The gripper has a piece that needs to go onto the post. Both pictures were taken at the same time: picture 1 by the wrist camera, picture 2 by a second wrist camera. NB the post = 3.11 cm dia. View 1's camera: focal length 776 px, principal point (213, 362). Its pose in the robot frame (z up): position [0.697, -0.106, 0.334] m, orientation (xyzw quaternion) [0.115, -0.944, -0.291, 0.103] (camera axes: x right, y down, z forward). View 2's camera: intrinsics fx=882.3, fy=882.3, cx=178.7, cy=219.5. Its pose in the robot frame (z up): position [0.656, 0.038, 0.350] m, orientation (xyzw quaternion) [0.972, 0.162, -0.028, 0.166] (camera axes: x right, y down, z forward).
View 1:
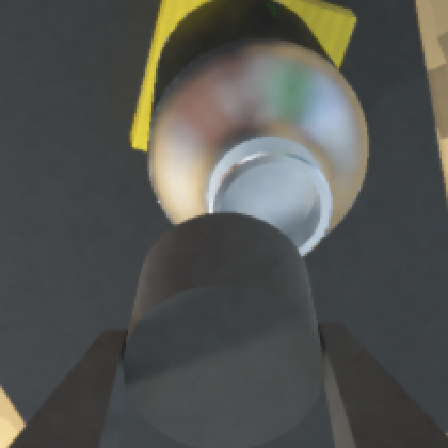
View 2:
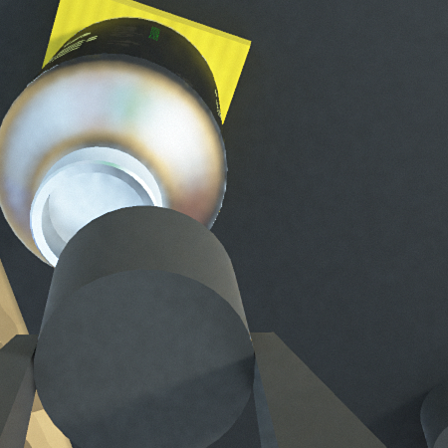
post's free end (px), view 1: (271, 212)
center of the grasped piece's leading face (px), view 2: (144, 291)
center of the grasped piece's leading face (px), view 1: (224, 290)
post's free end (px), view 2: (94, 224)
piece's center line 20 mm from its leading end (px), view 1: (223, 341)
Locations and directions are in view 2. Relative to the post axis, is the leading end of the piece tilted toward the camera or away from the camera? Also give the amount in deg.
1 degree away
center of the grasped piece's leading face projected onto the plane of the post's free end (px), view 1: (217, 216)
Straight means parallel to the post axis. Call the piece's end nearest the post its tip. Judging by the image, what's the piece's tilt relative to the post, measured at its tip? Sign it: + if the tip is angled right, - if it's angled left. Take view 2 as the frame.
-3°
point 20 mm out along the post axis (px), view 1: (279, 246)
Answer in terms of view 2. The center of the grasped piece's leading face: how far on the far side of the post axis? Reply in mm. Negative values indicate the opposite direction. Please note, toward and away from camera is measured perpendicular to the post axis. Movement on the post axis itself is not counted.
-3.5
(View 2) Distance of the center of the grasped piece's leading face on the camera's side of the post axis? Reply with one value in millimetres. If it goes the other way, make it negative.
+3.5
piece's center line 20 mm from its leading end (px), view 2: (144, 340)
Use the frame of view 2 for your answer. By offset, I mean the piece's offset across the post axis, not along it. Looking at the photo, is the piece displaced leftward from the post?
No
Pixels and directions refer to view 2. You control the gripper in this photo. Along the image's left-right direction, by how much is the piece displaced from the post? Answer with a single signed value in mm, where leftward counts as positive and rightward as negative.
-13.2 mm
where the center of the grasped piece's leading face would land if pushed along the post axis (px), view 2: (152, 222)
